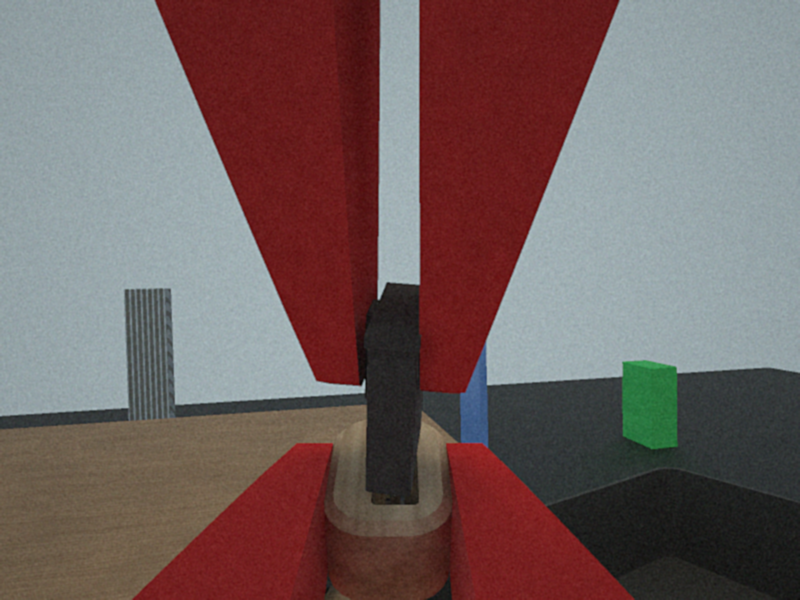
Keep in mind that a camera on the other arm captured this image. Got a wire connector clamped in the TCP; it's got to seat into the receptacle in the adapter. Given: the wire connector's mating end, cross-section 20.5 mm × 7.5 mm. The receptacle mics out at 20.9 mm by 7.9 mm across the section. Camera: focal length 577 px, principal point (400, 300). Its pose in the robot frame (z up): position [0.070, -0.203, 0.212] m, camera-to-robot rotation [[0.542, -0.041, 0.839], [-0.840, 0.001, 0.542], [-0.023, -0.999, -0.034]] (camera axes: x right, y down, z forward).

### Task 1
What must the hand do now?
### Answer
Swing the wire connector's tail end 2° left, pivoting on its leading end. Twist it 7° counterclockwise, as seen from its tail end. Then guide it straight in.

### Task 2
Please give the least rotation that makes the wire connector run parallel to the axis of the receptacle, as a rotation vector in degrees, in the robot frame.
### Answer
[-2, -1, -1]

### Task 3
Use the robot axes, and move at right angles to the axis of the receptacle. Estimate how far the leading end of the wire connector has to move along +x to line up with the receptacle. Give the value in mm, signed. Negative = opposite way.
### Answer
0

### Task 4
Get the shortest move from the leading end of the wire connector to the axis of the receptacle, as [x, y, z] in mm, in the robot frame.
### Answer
[0.1, 0.0, 0.0]

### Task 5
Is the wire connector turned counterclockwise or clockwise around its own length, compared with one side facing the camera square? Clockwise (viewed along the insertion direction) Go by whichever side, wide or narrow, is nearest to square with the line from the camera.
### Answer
clockwise

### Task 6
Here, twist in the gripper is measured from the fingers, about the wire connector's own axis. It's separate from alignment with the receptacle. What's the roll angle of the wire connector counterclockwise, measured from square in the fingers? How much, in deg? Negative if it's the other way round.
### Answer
+1
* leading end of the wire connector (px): (395, 456)
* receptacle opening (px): (395, 463)
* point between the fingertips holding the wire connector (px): (397, 370)
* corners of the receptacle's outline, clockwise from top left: (375, 429), (416, 429), (419, 505), (370, 505)
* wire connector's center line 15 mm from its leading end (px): (398, 383)
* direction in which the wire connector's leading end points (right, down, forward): [-0.04, 0.92, 0.38]
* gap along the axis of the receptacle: 2 mm
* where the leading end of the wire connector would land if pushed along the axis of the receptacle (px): (395, 464)
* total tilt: 2°
